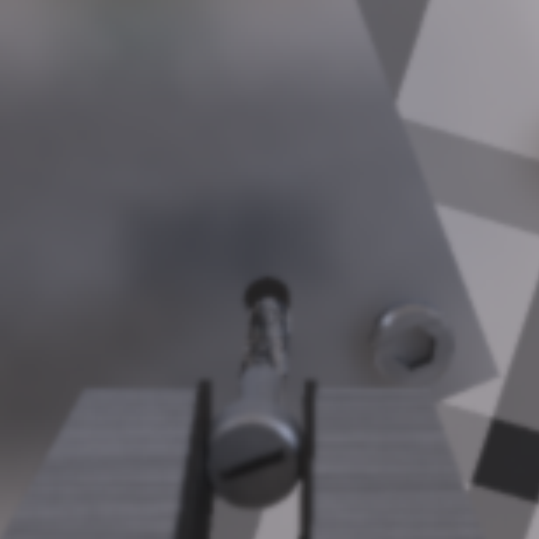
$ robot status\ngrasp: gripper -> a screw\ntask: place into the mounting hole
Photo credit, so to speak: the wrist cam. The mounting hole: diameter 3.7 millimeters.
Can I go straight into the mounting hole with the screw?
Not yet. Tilt the screw's tail end 7° to the right and 3° nearer to the camera, pivoting on its tip. Shift the screw 1 mm further from the camera. Then push it straight in.
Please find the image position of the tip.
(270, 318)
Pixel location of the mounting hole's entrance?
(267, 300)
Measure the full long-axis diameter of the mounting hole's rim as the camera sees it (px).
48 px
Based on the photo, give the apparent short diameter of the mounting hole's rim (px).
46 px
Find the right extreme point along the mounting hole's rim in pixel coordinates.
(290, 295)
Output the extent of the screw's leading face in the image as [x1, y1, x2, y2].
[249, 298, 291, 338]
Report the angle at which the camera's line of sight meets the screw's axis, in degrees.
22°
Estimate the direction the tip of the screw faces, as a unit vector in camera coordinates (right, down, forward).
[0.00, -0.12, 0.99]
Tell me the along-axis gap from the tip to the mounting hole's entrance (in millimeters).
8 mm
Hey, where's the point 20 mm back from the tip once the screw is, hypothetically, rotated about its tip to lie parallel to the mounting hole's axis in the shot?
(292, 426)
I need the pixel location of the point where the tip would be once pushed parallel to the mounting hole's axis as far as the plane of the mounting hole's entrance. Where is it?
(263, 285)
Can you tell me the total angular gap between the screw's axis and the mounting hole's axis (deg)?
8°
